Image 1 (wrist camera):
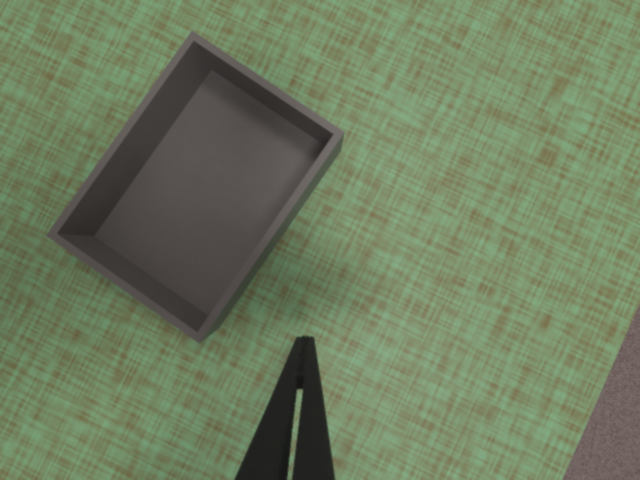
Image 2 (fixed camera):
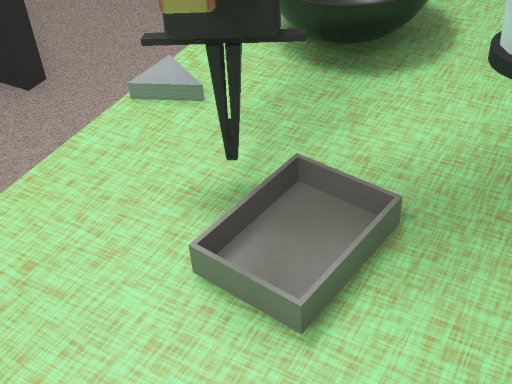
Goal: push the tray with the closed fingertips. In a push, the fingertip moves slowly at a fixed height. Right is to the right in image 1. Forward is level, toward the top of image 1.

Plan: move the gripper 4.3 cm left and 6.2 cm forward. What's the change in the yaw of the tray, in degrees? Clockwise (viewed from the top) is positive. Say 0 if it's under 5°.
0

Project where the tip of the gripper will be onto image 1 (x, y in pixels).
(224, 222)

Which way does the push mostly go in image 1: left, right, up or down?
up
